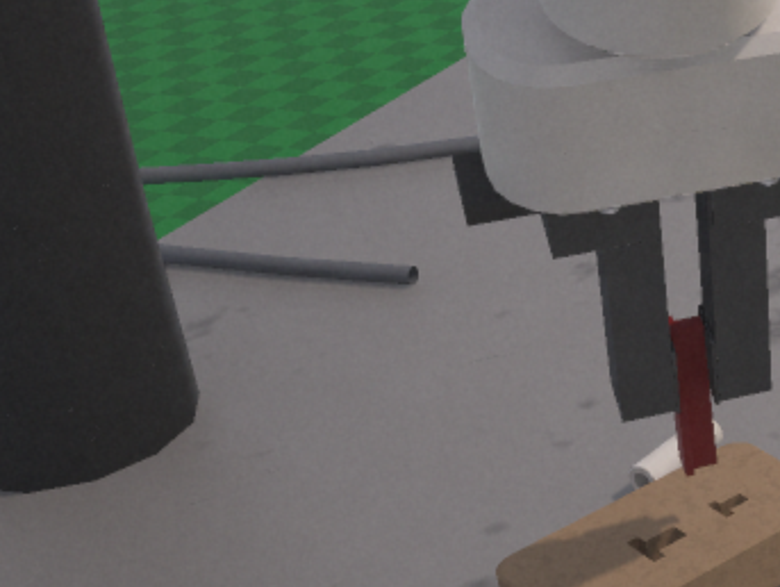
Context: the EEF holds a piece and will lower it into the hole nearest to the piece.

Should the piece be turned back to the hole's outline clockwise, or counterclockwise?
counterclockwise
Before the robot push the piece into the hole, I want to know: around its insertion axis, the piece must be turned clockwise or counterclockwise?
Counterclockwise
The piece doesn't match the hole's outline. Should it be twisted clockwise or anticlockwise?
anticlockwise
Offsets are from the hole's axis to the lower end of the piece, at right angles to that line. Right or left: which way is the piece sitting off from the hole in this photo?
left
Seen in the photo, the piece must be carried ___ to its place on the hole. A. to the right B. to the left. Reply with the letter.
A
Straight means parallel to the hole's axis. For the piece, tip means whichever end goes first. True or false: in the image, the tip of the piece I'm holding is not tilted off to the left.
False
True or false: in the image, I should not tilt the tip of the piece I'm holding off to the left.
True
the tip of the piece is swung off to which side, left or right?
left
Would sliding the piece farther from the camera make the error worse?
No
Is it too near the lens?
Yes
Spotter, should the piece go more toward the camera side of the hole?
No
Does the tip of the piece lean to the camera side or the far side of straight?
It leans to the far side, by 7°.
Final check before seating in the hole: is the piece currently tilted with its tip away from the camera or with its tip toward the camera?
It is tilted with its tip 7° away from the camera.
